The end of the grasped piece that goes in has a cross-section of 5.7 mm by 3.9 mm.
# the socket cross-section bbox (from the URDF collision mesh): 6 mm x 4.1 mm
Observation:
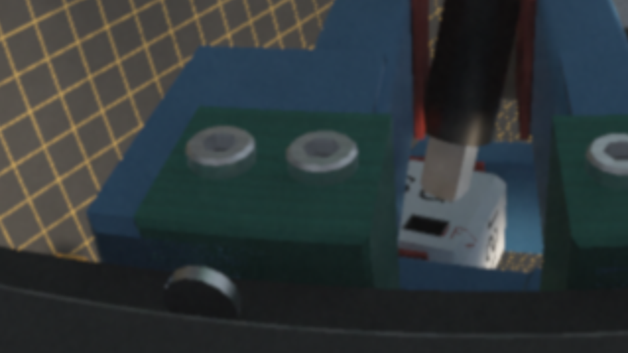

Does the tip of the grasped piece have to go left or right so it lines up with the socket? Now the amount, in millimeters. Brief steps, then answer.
Tip at (442, 194), socket at (425, 225)
Gap along the axis ≈ 12.8 mm
Pushed straight in, it lands at (442, 266)
Its miss has a component of 16.4 px right
Scale that way ≈ 6.51 px/mm
Offset = 16.4 / 6.51 = 2.5 mm
So: 2.5 mm left
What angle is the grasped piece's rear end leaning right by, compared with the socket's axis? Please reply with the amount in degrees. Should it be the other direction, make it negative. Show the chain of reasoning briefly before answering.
Tip at (442, 194)
20 mm back along its center line: (470, 59)
If it were straight, that would be at (442, 65)
The difference has a component of 28.7 px right
At about 7.55 px/mm, that's 28.7 / 7.55 = 3.8 mm
Its rear end leans asin(3.8 / 20) = 11° that way, so its tip points left
So: +11
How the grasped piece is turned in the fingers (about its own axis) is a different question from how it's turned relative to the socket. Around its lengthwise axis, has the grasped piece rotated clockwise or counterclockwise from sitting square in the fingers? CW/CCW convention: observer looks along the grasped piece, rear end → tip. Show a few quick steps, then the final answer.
Across its tip, its midline runs from (429, 189) to (456, 200)
Square in the fingers, that would run from (427, 191) to (458, 197)
So it's rolled about 27° clockwise
So: clockwise
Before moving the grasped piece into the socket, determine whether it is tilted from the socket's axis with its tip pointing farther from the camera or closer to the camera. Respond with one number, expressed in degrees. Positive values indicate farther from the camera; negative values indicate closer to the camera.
-10
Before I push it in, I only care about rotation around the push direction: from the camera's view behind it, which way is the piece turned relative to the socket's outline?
Clockwise
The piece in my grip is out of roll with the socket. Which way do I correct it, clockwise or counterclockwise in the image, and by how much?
Counterclockwise, by 11°.
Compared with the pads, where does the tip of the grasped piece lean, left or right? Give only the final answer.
left
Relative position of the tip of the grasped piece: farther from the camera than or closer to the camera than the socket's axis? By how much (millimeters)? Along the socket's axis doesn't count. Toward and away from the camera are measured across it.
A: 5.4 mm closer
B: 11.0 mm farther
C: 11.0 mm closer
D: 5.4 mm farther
C
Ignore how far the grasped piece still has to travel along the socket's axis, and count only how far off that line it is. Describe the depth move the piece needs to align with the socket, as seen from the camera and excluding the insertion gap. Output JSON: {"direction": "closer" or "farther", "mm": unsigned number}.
{"direction": "farther", "mm": 11.0}
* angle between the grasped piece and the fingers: 104 degrees
